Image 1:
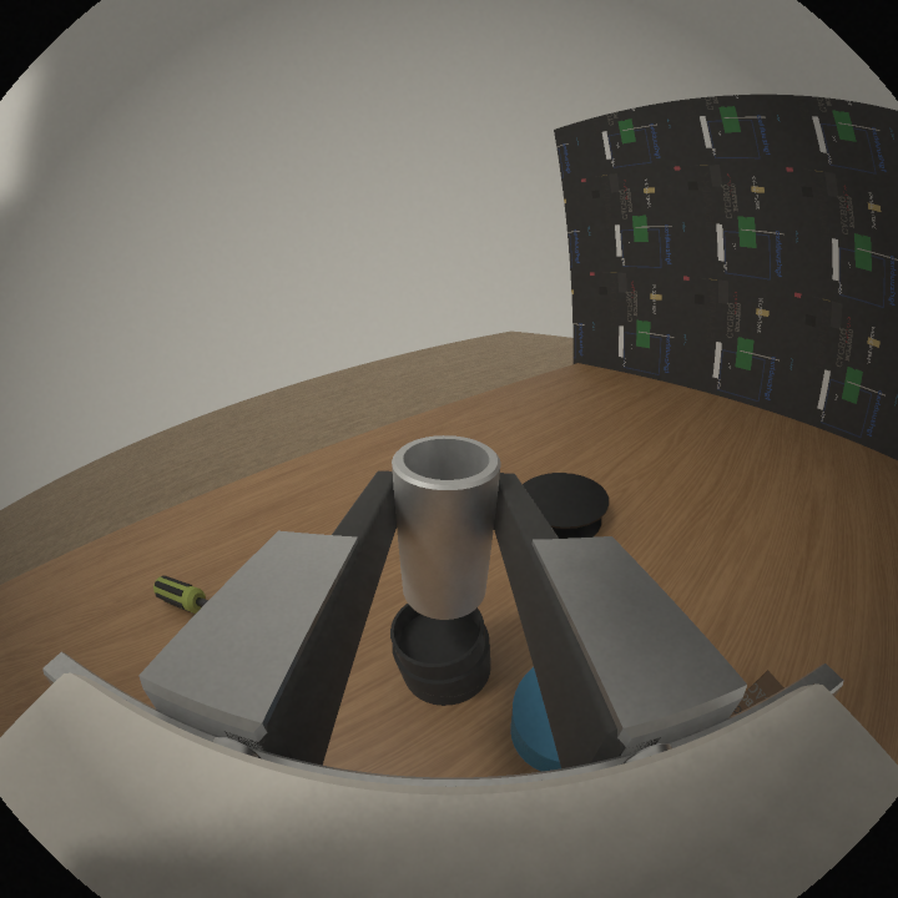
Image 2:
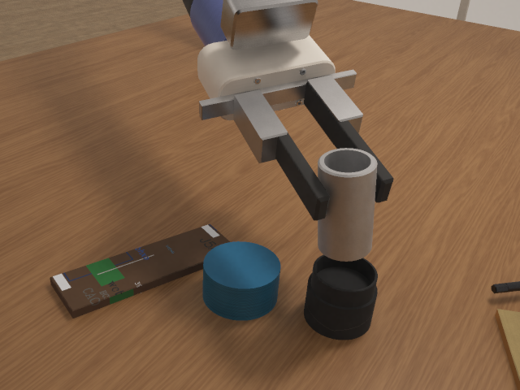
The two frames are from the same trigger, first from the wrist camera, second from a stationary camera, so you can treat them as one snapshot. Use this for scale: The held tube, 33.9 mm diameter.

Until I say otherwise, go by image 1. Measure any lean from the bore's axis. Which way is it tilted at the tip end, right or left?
left
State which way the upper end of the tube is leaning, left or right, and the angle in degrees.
Right, 6.9 degrees
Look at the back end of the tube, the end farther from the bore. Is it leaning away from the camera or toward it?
Toward it
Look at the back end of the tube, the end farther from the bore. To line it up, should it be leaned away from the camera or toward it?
Away
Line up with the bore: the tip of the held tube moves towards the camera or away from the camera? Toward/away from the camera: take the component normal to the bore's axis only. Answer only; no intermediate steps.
towards
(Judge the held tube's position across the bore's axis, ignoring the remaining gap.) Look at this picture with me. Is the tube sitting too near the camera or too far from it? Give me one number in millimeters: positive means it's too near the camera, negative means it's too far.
-2 mm
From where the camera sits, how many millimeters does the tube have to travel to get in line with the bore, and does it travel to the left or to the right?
7 mm, to the left
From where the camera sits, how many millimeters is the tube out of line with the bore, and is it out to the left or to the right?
7 mm, to the right
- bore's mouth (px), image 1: [436, 626]
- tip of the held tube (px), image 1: [444, 586]
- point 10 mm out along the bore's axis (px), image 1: [433, 614]
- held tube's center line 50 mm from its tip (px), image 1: [445, 484]
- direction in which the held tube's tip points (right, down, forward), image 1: [-0.02, 0.89, 0.45]
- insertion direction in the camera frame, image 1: [0.11, 0.89, 0.44]
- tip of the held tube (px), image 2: [344, 244]
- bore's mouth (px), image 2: [345, 270]
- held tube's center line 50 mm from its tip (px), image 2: [346, 176]
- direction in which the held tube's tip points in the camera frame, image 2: [0.05, 0.84, 0.53]
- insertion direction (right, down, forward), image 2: [-0.07, 0.86, 0.50]
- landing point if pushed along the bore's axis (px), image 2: [339, 275]
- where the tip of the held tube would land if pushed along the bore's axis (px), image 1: [450, 620]
